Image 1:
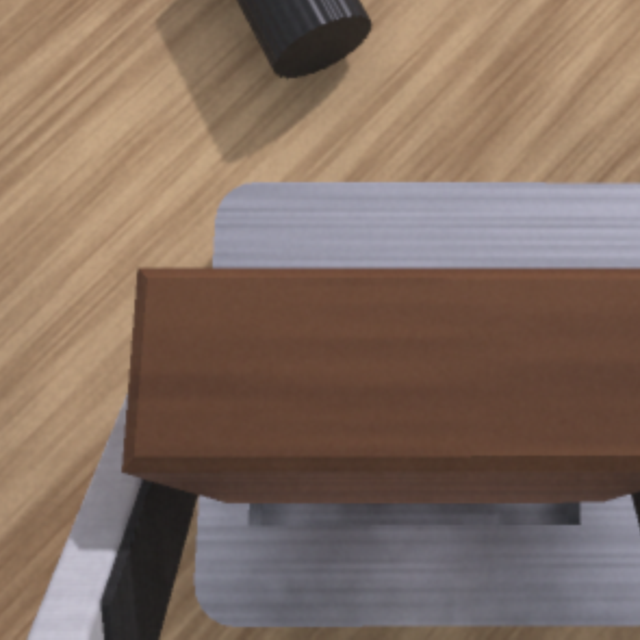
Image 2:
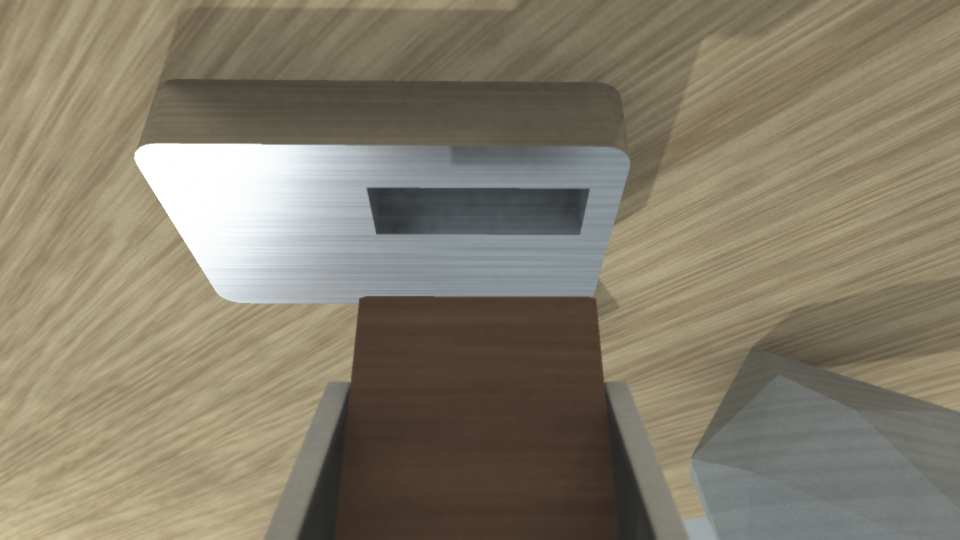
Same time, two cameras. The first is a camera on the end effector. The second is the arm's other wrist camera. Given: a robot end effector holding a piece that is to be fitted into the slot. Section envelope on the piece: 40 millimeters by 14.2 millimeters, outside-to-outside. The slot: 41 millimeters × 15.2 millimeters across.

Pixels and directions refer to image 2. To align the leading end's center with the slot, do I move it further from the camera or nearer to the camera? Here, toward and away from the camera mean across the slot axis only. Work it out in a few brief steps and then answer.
Leading end at (478, 313), slot at (478, 212)
Gap along the axis ≈ 21.2 mm
Pushed straight in, it lands at (478, 216)
Its miss has a component of 3.9 px further from the camera
Scale that way ≈ 3.05 px/mm
Offset = 3.9 / 3.05 = 1.3 mm
=> Nearer
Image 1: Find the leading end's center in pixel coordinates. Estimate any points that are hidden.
(415, 435)
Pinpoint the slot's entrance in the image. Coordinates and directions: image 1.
(415, 461)
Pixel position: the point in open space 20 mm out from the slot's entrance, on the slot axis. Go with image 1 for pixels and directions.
(415, 448)
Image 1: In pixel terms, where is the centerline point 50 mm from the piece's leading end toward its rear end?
(415, 371)
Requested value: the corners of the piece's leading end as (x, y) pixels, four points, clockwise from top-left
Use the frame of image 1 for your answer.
(243, 378), (586, 378), (591, 493), (238, 494)
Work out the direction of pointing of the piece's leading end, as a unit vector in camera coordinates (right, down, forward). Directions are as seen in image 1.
[-0.02, 0.33, 0.94]
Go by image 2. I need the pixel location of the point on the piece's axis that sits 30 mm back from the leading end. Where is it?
(477, 483)
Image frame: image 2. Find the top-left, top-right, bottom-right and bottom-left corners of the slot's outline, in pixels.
(366, 187), (590, 188), (579, 235), (376, 234)
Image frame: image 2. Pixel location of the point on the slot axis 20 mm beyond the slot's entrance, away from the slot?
(478, 303)
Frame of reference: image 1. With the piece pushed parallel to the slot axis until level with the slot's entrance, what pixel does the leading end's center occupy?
(415, 451)
